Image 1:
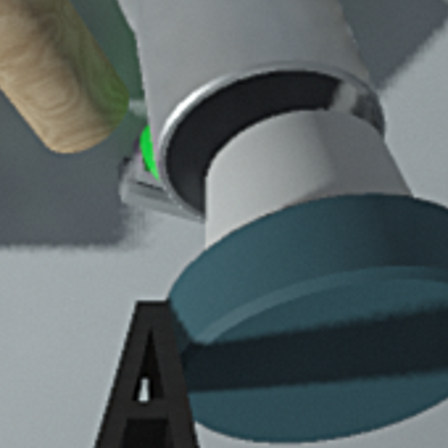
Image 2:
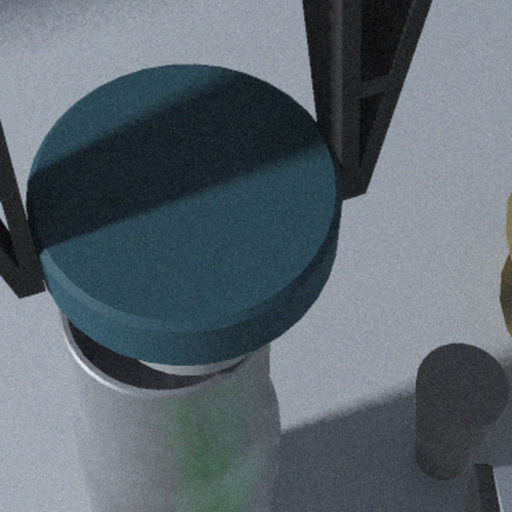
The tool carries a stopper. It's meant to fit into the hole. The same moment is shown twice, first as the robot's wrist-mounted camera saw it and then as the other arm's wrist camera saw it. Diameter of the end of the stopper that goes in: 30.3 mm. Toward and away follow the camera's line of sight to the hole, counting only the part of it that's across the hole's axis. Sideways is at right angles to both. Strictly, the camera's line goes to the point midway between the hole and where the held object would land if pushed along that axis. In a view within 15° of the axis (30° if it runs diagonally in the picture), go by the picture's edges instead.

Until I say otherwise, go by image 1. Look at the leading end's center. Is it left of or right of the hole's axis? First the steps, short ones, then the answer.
Leading end at (298, 176), hole at (273, 152)
Gap along the axis ≈ 2.5 mm
Pushed straight in, it lands at (294, 163)
Its miss has a component of 18.4 px right
Scale that way ≈ 7.03 px/mm
Offset = 18.4 / 7.03 = 2.6 mm
Answer: right

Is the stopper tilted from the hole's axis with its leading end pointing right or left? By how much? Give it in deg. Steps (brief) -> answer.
Leading end at (298, 176)
30 mm back along its center line: (341, 364)
If it were straight, that would be at (345, 360)
The difference has a component of 4.6 px left
At about 8.17 px/mm, that's 4.6 / 8.17 = 0.6 mm
Its back end leans asin(0.6 / 30) = 1° that way, so its leading end points right
Answer: right, 1°

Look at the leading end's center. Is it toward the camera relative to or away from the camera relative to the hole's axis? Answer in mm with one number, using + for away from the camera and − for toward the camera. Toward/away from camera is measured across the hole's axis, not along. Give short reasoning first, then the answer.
Image 1: leading end at (298, 176), hole at (273, 152)
Image 2: leading end at (191, 295), hole at (164, 299)
Let g be the gap along the axis, d the offset away from image 1's camera, and s the offset to the right in image 1
s ≈ 2.6 mm
In image 1 it looks 4.1 mm out along the axis: 0.74 g + 0.67 d - 0.01 s = 4.1
In image 2 it looks 0.1 mm out along the axis: 0.5 g - 0.72 d + 0.48 s = 0.1
Solving: g = 2.5 mm, d = 3.4 mm
Answer: 3.4

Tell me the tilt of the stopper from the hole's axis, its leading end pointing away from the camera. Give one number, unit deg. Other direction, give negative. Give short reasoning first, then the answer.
Leading end at (298, 176)
30 mm back along its center line: (341, 364)
If it were straight, that would be at (345, 360)
The difference has a component of 3.4 px away from the camera
At about 3.91 px/mm, that's 3.4 / 3.91 = 0.9 mm
Its back end leans asin(0.9 / 30) = 2° that way, so its leading end points toward the camera
Answer: -2
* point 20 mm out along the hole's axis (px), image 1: (301, 267)
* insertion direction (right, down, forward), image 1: [0.01, -0.74, 0.67]
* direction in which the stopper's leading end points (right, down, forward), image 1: [0.01, -0.77, 0.64]
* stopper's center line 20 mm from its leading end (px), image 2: (186, 228)
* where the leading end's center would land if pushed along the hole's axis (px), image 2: (191, 303)
